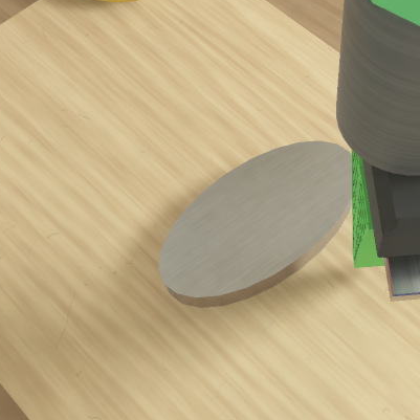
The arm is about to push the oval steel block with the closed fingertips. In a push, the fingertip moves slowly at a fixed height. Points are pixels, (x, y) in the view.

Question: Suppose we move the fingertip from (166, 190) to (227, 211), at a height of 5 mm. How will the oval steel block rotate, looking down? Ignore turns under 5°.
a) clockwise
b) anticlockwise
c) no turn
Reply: c
